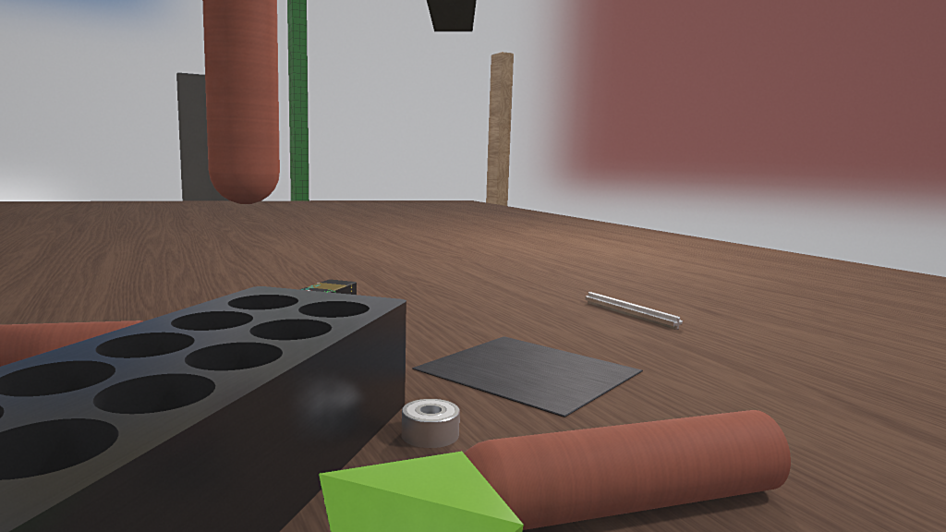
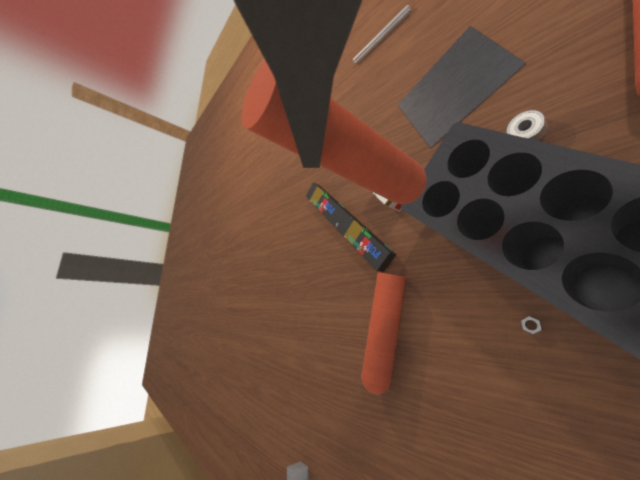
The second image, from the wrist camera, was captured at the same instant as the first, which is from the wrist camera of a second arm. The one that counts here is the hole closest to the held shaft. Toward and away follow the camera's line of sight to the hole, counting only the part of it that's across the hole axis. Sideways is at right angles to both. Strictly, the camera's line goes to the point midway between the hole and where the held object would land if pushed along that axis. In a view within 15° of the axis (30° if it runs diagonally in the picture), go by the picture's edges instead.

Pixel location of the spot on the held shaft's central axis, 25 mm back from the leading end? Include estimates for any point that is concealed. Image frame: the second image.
[391, 174]

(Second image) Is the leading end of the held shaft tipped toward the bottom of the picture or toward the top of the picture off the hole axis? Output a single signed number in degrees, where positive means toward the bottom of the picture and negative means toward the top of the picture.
0

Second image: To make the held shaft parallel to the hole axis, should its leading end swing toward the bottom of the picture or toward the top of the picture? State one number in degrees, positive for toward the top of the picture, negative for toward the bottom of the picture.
0

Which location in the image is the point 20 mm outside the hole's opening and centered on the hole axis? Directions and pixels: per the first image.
[262, 254]

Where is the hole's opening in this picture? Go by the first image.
[263, 301]

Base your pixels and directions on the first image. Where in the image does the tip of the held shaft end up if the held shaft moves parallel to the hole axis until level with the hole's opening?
[248, 304]

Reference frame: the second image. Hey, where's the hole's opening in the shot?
[439, 199]

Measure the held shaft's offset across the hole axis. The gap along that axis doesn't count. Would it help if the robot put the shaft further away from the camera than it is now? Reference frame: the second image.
Yes

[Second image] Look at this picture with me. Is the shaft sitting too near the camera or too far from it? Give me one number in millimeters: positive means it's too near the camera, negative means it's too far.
+5.8 mm

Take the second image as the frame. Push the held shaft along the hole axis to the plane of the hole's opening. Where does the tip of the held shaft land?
[443, 206]

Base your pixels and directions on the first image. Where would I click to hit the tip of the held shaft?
[245, 203]

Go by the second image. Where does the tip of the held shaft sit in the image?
[414, 188]

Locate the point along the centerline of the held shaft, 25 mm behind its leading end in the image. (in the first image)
[244, 139]

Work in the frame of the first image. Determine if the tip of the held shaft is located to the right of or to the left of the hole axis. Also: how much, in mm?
5.9 mm left

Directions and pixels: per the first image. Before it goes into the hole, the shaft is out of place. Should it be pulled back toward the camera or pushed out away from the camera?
Pushed out

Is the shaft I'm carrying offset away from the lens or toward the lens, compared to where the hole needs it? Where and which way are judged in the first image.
It's offset toward the lens.
